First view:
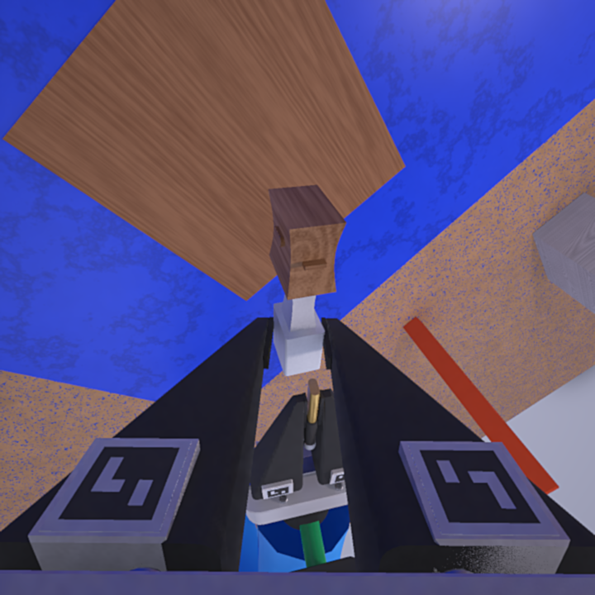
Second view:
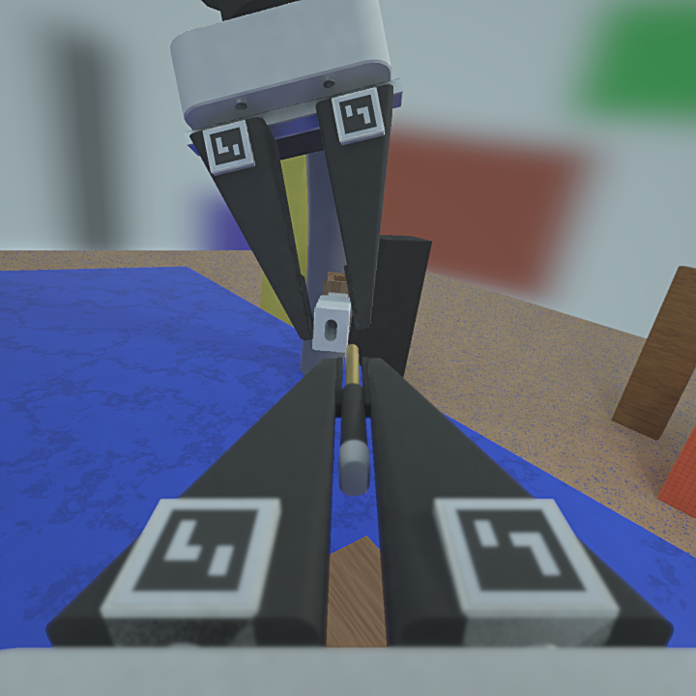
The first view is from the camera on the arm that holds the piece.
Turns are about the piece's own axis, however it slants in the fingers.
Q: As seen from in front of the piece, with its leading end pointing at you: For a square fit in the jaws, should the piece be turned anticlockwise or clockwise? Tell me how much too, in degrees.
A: 17° anticlockwise

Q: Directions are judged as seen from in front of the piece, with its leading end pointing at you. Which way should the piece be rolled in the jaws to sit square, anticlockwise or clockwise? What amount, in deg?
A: 17° anticlockwise

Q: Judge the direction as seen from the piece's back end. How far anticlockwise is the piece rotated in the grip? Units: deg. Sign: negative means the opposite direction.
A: +17
